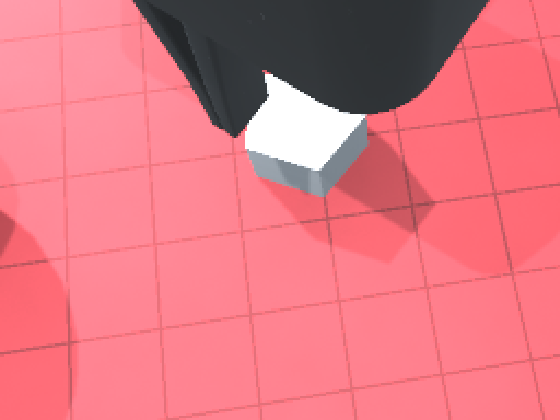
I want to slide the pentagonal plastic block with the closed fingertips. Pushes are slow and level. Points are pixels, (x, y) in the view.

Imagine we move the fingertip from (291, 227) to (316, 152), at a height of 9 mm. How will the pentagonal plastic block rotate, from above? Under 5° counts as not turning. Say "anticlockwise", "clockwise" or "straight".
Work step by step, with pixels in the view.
In the view, it goes mostly up.
The center of mass is at (304, 129). Projected to the push's height, it's at (305, 135).
The push's line passes right of the center of mass.
Pushing up, right of the center of mass, turns it counterclockwise.
Answer: anticlockwise
